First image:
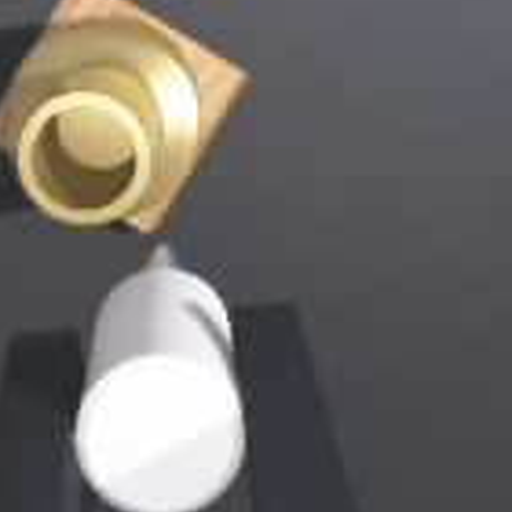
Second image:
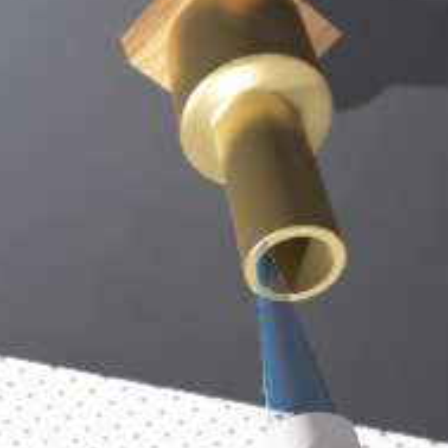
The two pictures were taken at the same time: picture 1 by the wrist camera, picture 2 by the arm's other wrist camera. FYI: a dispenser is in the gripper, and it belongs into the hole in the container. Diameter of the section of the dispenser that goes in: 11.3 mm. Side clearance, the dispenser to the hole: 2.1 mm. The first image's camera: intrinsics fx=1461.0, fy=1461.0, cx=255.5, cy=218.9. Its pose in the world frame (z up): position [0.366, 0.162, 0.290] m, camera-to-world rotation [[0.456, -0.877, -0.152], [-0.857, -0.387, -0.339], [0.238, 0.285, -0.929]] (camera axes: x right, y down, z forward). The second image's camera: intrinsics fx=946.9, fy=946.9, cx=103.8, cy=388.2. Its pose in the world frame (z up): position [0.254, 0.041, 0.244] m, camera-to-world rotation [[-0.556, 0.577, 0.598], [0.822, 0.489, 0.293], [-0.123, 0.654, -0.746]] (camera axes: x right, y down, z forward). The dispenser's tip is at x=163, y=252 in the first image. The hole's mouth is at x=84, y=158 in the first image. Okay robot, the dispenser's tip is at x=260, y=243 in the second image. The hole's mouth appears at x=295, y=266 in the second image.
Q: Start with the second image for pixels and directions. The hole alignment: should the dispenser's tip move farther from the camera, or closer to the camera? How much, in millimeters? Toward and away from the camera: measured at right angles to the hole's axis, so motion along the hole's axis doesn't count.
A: farther, 16 mm
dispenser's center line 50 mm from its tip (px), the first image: x=162, y=343
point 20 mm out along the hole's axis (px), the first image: x=73, y=178
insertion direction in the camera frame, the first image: [-0.05, -0.17, 0.98]
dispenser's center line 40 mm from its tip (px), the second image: x=300, y=415
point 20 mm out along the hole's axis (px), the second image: x=315, y=339
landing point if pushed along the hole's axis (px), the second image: x=253, y=212
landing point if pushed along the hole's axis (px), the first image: x=164, y=241
